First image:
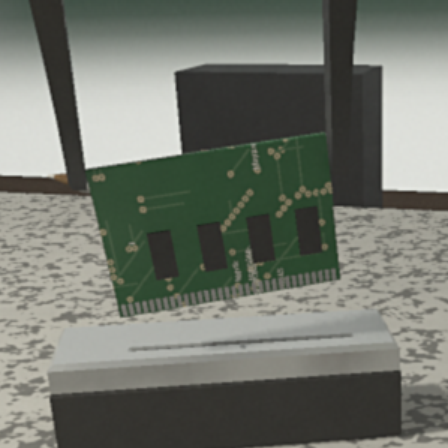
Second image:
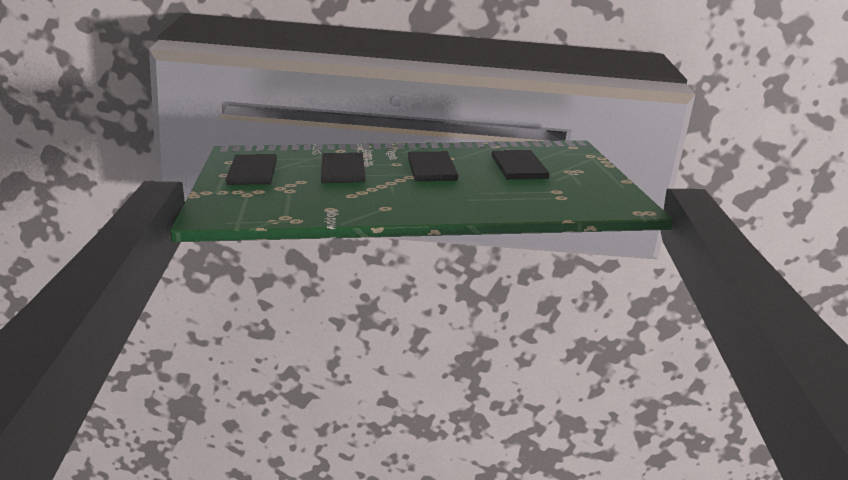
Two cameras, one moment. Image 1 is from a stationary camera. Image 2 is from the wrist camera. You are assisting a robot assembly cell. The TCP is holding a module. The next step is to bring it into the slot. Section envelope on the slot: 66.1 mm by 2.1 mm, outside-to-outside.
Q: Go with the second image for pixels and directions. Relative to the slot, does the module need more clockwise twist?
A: Yes.
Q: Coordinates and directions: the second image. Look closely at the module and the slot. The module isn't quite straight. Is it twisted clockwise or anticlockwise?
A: anticlockwise
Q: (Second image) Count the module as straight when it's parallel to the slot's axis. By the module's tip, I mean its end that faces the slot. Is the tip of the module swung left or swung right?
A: It's swung left.
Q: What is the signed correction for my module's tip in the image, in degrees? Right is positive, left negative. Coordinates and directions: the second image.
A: 5°
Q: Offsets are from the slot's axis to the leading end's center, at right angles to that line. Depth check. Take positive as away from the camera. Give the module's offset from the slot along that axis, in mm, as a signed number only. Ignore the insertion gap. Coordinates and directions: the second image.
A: -1
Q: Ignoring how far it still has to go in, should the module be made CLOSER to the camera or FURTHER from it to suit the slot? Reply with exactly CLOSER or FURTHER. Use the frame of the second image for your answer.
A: FURTHER
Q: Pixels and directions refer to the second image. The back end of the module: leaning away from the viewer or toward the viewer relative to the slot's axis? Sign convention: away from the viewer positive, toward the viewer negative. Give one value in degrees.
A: -6
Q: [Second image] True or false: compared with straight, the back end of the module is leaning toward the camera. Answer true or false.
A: true
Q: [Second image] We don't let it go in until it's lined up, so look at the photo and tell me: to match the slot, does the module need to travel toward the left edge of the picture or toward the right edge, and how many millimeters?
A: Toward the left edge, 2 mm
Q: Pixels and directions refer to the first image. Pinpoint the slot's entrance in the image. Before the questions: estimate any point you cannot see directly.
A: (242,342)
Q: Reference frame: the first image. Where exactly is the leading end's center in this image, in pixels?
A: (232,297)
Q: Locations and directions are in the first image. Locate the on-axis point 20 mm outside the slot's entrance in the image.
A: (237,277)
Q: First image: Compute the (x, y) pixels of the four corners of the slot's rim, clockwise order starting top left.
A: (133,347), (347,334), (348,336), (133,350)
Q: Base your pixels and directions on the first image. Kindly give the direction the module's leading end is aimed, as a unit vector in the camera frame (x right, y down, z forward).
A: [0.08, 0.83, 0.55]
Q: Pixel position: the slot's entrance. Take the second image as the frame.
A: (394,124)
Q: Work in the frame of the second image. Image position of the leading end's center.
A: (404,147)
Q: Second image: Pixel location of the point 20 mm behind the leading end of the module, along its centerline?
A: (413,179)
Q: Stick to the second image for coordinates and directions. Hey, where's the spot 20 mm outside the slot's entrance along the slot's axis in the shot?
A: (390,162)
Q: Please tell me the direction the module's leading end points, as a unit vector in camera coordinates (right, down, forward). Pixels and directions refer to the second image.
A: [-0.09, -0.35, 0.93]
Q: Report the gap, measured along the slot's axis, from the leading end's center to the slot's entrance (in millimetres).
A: 14
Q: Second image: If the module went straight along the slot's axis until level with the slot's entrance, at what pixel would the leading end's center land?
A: (406,121)
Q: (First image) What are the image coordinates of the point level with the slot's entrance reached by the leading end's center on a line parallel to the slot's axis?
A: (235,343)
